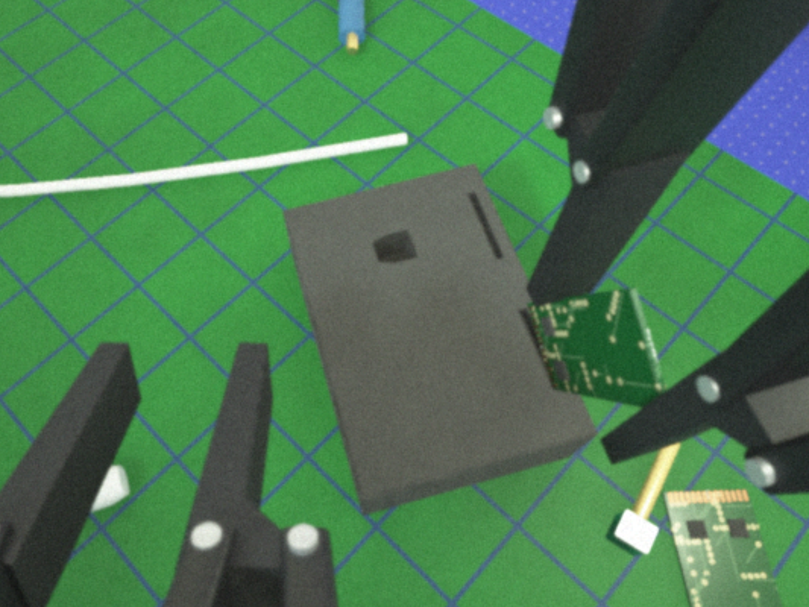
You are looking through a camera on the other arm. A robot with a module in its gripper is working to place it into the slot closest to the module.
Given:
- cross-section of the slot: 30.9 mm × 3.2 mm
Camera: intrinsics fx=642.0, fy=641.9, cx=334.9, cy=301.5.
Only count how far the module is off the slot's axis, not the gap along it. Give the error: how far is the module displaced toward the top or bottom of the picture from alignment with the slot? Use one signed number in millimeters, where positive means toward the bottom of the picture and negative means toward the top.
+3.1 mm

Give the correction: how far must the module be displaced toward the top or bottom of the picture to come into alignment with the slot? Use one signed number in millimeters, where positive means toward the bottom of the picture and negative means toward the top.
-3.1 mm

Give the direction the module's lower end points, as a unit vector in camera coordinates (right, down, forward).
[-0.07, 0.05, 1.00]

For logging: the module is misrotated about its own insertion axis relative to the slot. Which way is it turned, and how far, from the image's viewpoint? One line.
counterclockwise 2 degrees

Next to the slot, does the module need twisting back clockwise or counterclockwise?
clockwise

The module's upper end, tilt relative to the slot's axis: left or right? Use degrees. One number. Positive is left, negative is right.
-6

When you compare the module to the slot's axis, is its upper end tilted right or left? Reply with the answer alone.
Right

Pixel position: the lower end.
x=541, y=345

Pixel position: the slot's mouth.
x=539, y=348

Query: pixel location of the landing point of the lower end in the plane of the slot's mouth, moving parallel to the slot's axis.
x=534, y=356

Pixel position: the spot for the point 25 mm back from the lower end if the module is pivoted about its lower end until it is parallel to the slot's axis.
x=562, y=313

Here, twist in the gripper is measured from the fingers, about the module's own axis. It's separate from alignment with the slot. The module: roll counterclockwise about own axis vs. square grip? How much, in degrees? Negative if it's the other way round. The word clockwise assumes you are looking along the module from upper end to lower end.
0

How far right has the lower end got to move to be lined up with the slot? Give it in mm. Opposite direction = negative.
2.0

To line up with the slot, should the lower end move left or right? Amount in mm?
2.0 mm right

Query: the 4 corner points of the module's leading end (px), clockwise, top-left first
x=526, y=303, x=531, y=301, x=557, y=388, x=552, y=389

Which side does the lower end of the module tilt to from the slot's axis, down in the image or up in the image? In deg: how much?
23 degrees up

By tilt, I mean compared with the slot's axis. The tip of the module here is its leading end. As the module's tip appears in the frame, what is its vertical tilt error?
Tip tilted up
